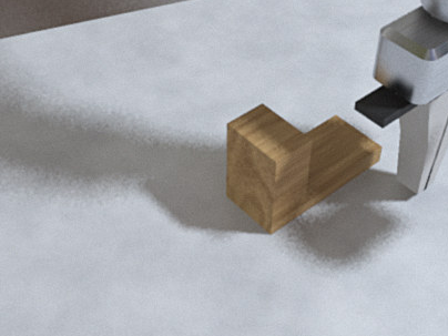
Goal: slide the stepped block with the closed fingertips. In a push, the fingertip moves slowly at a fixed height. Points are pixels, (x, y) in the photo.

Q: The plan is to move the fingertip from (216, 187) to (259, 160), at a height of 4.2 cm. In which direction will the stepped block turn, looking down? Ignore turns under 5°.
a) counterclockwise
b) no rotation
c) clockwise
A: b

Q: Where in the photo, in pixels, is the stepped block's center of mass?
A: (286, 166)

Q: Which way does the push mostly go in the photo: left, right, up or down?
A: right
